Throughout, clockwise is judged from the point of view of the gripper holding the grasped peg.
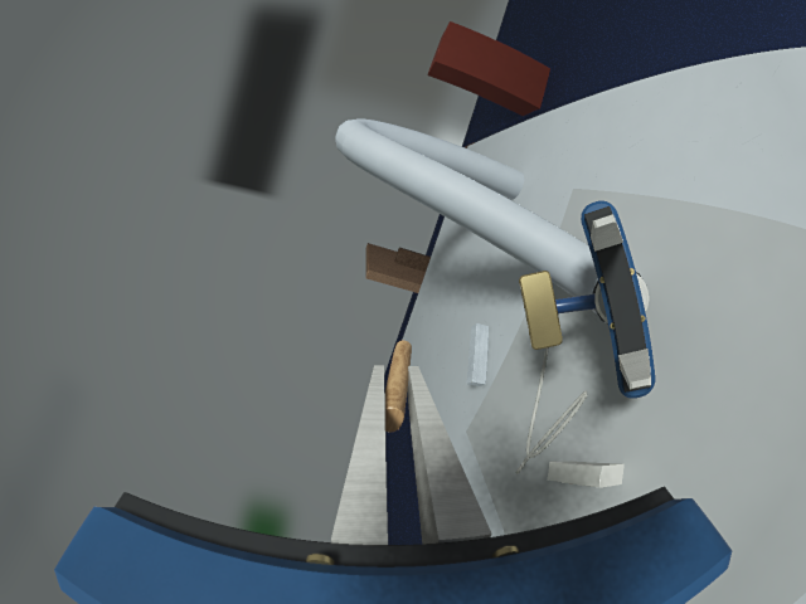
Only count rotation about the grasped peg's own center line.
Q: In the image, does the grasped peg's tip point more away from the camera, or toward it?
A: Away
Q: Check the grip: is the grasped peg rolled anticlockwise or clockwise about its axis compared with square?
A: Clockwise
